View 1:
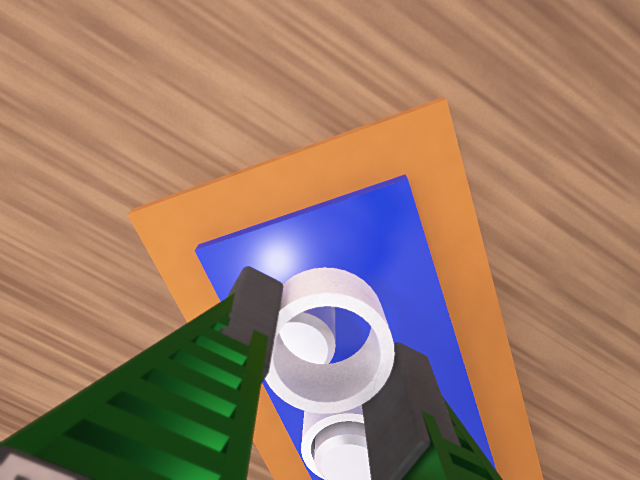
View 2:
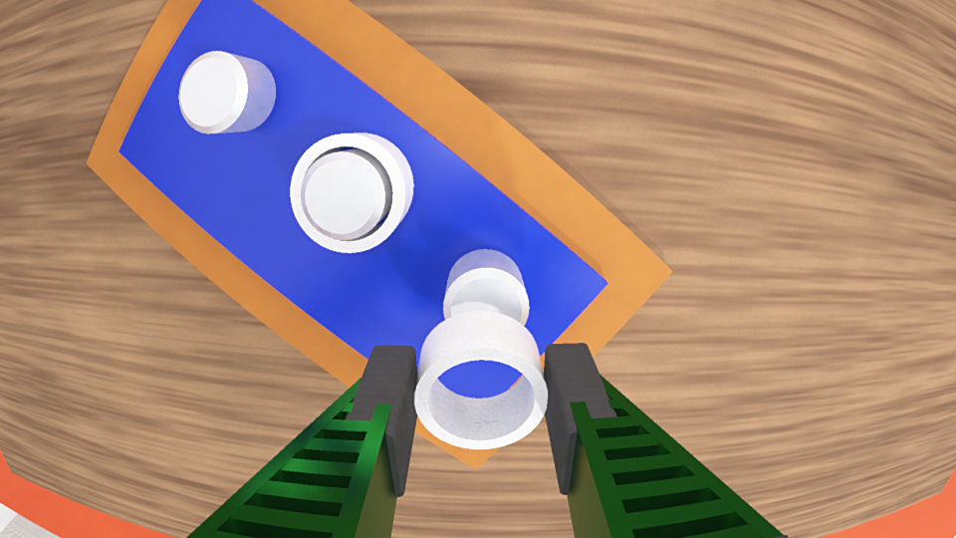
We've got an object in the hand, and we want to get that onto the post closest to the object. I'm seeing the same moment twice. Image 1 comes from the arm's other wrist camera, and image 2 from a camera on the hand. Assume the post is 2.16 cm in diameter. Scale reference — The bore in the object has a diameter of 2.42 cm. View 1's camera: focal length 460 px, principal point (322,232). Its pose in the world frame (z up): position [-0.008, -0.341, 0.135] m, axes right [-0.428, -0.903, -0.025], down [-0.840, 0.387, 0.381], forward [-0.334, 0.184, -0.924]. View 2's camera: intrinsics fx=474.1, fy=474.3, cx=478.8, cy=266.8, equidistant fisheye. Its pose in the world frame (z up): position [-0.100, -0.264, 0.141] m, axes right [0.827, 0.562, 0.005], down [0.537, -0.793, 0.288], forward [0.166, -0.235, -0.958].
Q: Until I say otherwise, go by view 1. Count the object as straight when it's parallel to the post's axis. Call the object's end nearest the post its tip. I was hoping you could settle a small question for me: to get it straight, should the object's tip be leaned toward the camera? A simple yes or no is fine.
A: Yes

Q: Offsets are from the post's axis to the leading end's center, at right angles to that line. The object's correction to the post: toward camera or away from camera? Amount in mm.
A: Away from camera, 10.8 mm.

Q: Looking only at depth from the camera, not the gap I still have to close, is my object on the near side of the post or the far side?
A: It's on the near side.

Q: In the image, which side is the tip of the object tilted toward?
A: Left

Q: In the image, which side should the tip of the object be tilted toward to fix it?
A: Right

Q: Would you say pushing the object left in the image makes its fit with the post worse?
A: No
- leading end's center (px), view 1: (324,322)
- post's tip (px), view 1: (295,349)
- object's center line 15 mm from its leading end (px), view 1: (326,352)
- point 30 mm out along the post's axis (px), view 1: (284,437)
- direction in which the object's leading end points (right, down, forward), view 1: [-0.02, -0.27, 0.96]
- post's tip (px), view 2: (486,311)
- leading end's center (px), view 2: (479,362)
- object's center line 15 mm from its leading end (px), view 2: (481,399)
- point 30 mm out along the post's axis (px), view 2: (489,371)
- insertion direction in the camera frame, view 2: [-0.01, -0.29, 0.96]
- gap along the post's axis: 2.1 mm
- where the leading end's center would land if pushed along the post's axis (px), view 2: (479,358)
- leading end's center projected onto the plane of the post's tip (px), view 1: (325,318)
